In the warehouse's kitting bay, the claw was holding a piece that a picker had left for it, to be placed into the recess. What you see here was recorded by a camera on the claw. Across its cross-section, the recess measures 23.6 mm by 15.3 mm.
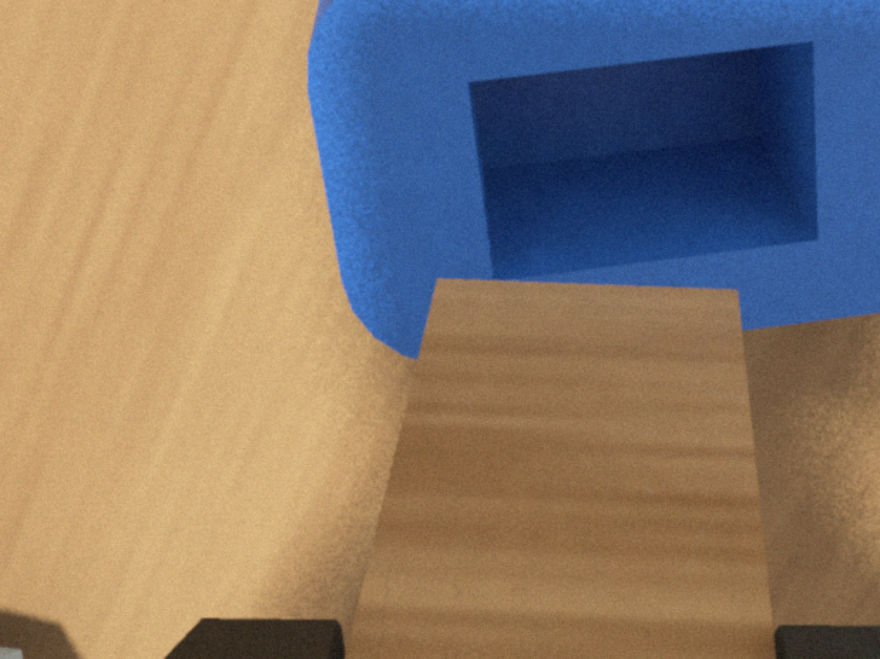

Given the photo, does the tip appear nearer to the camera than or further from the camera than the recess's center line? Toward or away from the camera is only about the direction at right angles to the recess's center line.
further
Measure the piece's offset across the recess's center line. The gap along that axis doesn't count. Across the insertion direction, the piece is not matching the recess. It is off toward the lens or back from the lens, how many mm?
Back from the lens, 3 mm.
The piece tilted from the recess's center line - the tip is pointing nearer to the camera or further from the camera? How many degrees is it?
nearer, 1°
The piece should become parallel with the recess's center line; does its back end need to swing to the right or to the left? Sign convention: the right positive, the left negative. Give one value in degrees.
9
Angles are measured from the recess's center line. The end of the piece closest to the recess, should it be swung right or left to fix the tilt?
It should be swung left.
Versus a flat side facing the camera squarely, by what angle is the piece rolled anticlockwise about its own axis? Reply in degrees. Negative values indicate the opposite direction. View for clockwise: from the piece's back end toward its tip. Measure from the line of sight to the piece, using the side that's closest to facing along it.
2
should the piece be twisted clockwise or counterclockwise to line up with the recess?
counterclockwise
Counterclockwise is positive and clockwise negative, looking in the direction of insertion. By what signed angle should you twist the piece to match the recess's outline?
+6°
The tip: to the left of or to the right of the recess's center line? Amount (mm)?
left, 7 mm
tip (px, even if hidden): (585, 344)
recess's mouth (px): (649, 164)
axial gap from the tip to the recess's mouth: 16 mm
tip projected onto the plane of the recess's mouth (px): (563, 229)
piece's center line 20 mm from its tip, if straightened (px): (629, 559)
